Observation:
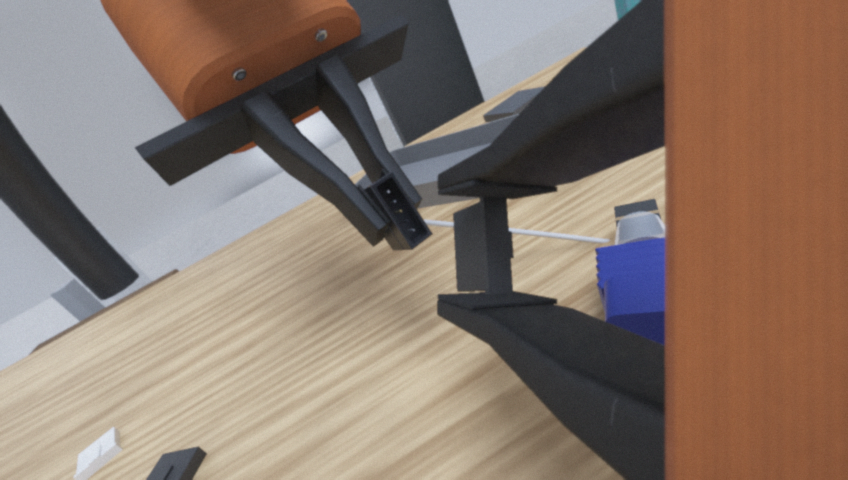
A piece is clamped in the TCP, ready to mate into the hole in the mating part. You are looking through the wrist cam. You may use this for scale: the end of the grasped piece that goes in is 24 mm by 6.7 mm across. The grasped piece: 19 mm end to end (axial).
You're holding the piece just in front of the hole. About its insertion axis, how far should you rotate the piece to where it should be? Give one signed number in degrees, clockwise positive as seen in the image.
-35°
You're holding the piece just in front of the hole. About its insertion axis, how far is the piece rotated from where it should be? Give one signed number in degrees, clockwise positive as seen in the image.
+35°
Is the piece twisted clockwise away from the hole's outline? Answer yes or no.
Yes
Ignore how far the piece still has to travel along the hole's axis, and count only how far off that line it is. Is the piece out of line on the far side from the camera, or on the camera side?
On the far side from the camera, 7.5 mm.
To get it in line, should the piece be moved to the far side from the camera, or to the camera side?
To the camera side, 7.5 mm.
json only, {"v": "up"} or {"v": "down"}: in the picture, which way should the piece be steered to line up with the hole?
{"v": "up"}
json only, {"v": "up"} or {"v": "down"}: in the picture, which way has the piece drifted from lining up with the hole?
{"v": "down"}
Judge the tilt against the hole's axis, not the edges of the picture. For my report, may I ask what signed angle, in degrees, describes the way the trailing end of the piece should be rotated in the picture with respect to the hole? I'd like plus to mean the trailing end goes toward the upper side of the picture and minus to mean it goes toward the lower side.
-6°
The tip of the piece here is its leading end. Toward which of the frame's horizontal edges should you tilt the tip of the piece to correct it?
Toward the top edge
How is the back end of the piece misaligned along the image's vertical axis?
Tilted up
